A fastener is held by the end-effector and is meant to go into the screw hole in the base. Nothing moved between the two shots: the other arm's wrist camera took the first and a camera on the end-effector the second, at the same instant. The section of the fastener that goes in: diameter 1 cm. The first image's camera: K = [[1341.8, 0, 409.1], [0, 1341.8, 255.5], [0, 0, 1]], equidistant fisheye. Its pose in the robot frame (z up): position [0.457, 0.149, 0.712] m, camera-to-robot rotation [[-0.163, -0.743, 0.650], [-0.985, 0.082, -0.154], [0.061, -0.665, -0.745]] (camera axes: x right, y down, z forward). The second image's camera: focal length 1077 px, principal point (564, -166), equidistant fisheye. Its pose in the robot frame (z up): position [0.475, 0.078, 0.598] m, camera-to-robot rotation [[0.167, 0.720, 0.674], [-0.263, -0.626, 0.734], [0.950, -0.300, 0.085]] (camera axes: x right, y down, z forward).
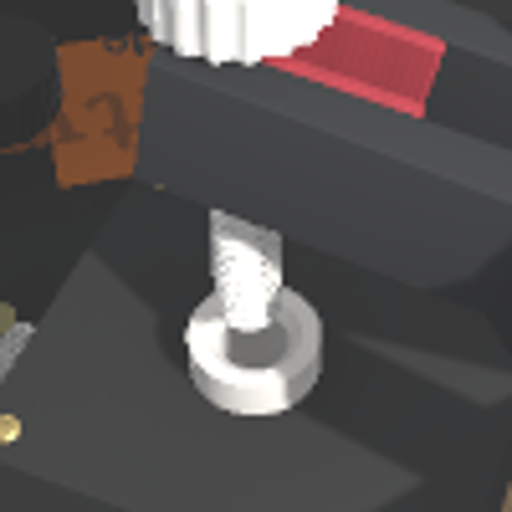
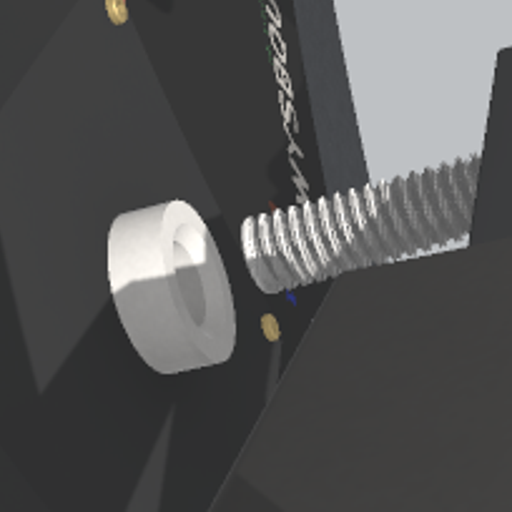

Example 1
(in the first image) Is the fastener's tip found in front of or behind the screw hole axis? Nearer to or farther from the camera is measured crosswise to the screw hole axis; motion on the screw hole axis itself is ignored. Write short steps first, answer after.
The first image: tip at (249, 306), screw hole at (254, 333)
The second image: tip at (256, 256), screw hole at (199, 281)
Let g be the gap along the axis, d the offset away from the first image's camera, and s the offset to the right in the first image
s ≈ -0.6 mm
In the first image it looks 4.0 mm out along the axis: 0.62 g + 0.78 d = 4.0
In the second image it looks 7.4 mm out along the axis: 0.94 g + 0.3 d - 0.19 s = 7.4
Solving: g = 8.2 mm, d = -1.4 mm
So: In front
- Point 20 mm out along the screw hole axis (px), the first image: (250, 246)
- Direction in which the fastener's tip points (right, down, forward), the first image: [-0.06, 0.66, 0.74]
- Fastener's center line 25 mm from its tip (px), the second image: (455, 200)
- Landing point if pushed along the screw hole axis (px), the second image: (194, 271)
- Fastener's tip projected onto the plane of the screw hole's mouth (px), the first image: (250, 340)
